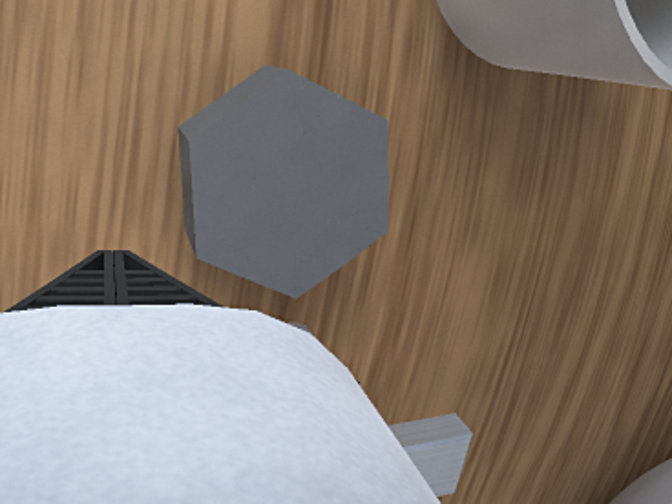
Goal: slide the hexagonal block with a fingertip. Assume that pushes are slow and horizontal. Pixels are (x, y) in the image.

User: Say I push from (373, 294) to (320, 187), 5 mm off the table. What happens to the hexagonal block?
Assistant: It slides, and turns counterclockwise by about 10° (seen from above).
